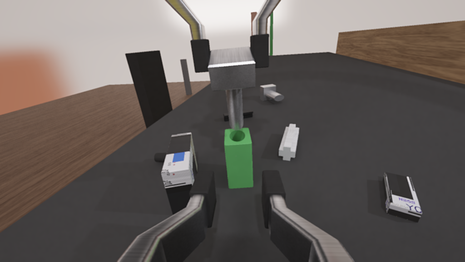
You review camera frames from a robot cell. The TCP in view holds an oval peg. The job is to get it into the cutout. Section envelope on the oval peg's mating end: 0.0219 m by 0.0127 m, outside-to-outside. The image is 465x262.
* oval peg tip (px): (236, 122)
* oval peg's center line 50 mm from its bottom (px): (231, 69)
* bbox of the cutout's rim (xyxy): [229, 130, 245, 141]
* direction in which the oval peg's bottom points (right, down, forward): [0.08, 0.75, 0.66]
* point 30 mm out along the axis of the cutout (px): (235, 103)
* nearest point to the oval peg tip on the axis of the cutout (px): (236, 124)
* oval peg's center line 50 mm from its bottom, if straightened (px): (232, 64)
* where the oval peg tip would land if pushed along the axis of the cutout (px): (237, 133)

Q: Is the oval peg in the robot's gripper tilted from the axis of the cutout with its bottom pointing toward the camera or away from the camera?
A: away

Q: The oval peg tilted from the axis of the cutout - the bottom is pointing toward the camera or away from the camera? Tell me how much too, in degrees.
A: away, 16.5 deg

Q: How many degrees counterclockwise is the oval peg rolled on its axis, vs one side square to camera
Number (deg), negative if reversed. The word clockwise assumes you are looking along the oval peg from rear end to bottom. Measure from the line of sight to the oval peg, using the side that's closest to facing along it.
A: 0.0

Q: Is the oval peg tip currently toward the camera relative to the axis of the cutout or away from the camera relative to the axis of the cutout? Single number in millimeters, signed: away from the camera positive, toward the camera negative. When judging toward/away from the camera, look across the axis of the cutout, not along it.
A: 5
